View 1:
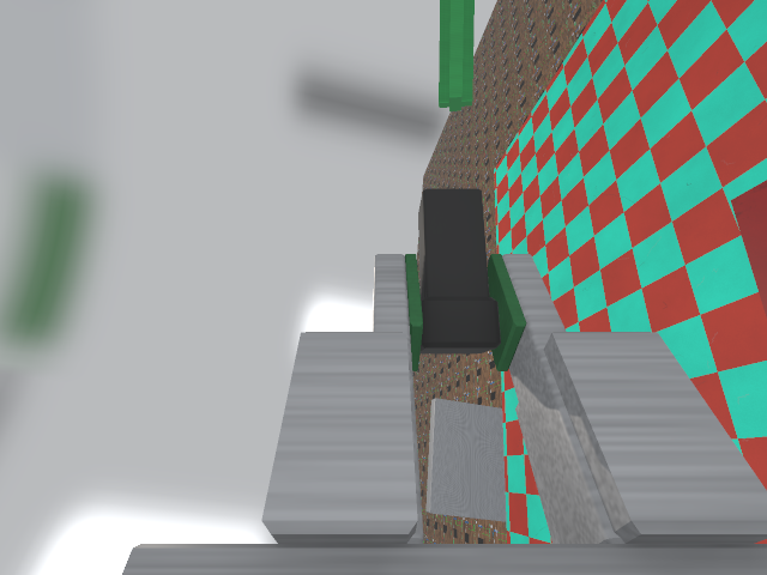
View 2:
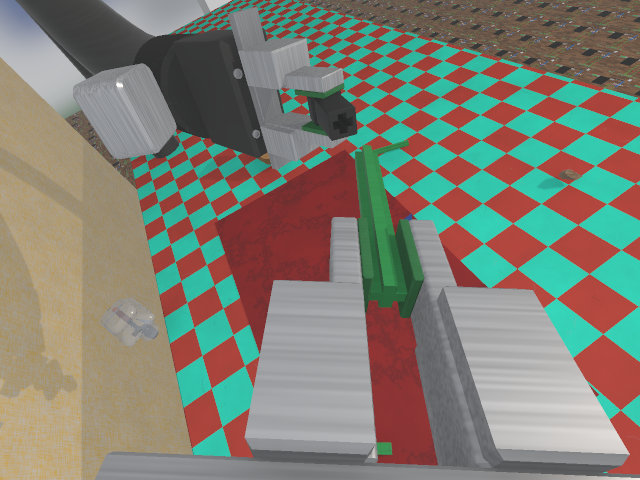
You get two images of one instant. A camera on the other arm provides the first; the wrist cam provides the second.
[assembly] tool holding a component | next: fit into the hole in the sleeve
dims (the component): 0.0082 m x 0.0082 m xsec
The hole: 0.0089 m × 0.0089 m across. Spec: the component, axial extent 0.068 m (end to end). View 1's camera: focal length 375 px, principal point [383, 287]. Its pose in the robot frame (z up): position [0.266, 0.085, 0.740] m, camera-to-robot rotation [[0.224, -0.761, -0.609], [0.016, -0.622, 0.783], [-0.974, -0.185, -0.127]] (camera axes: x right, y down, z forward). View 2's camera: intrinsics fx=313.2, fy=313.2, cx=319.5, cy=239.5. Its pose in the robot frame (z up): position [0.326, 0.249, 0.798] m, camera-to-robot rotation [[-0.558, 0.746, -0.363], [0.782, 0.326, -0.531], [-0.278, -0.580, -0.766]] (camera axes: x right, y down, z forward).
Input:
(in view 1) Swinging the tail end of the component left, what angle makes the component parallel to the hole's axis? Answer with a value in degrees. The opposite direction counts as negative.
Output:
4

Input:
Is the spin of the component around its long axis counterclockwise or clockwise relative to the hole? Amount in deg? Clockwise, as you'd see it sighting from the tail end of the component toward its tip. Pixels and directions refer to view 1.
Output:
clockwise, 10°

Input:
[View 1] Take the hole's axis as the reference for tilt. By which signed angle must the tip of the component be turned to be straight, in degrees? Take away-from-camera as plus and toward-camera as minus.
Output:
-17°

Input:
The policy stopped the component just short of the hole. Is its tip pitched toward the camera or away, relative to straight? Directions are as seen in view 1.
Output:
Its tip is pitched away from the camera.
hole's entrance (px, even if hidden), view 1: [447, 201]
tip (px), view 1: [455, 104]
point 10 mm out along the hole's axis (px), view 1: [446, 163]
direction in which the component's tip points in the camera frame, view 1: [-0.01, 1.00, 0.05]
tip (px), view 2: [365, 155]
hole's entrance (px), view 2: [343, 124]
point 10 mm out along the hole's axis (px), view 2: [350, 132]
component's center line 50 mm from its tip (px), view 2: [379, 243]
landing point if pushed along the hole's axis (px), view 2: [343, 130]
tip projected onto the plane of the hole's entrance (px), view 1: [461, 201]

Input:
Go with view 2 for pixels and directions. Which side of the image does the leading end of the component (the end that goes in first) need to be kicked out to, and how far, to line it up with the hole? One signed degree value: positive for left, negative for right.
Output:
17°

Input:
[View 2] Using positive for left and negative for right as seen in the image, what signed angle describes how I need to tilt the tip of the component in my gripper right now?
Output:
17°
